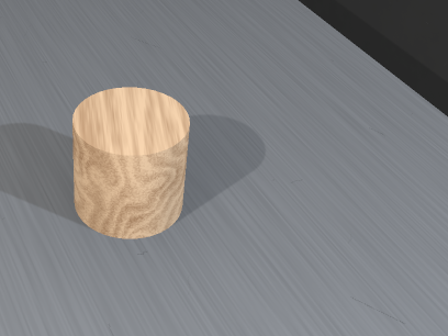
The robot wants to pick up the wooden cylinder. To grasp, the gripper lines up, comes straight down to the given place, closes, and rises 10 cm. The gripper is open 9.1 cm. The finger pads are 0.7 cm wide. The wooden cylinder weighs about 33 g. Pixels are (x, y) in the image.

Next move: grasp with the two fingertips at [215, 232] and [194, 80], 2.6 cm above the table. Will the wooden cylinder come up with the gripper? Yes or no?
No
